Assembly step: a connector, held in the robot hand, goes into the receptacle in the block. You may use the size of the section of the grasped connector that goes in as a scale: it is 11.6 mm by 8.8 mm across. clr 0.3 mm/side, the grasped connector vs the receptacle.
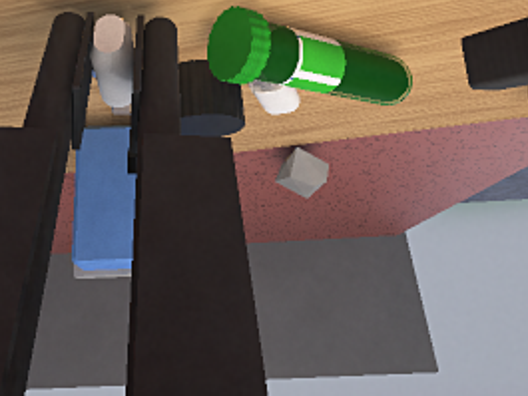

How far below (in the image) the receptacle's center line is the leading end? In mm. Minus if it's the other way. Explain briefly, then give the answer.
Leading end at (122, 99), receptacle at (134, 161)
Gap along the axis ≈ 88.8 mm
Pushed straight in, it lands at (134, 158)
Its miss has a component of 3.7 px up in the image
Scale that way ≈ 2.0 px/mm
Offset = 3.7 / 2.0 = 1.8 mm
Answer: -1.8
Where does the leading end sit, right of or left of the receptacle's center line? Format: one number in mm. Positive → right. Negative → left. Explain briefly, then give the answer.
Leading end at (122, 99), receptacle at (134, 161)
Gap along the axis ≈ 88.8 mm
Pushed straight in, it lands at (134, 158)
Its miss has a component of 0.0 px right
Scale that way ≈ 1.95 px/mm
Offset = 0.0 / 1.95 = 0.0 mm
Answer: 0.0
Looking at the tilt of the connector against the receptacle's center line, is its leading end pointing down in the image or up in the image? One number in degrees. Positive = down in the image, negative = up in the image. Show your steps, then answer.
Leading end at (122, 99)
50 mm back along its center line: (110, 38)
If it were straight, that would be at (112, 45)
The difference has a component of 6.9 px up in the image
At about 2.96 px/mm, that's 6.9 / 2.96 = 2.3 mm
Its back end leans asin(2.3 / 50) = 3° that way, so its leading end points down in the image
Answer: 3
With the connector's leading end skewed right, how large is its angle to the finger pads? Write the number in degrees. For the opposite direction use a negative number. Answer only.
5
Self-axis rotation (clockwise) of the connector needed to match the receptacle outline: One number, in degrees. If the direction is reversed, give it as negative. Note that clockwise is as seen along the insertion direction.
-4
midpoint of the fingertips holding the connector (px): (114, 41)
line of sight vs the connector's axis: 22 degrees
